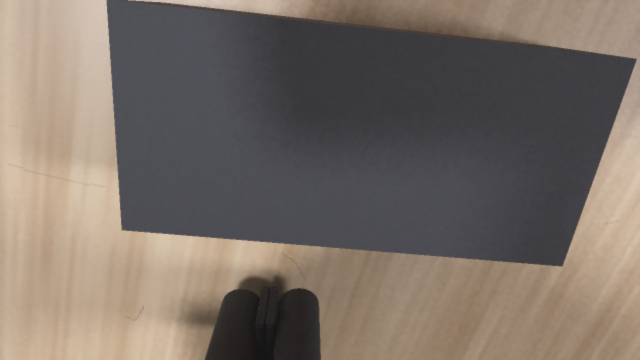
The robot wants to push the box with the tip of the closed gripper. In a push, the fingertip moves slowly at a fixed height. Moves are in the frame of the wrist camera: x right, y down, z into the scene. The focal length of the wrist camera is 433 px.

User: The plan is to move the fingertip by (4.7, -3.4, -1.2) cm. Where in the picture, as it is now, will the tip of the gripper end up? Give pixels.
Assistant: (476, 178)

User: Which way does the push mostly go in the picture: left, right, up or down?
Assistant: right

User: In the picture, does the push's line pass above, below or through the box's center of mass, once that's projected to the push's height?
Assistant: Below it

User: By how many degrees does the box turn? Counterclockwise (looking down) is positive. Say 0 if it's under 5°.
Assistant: 22
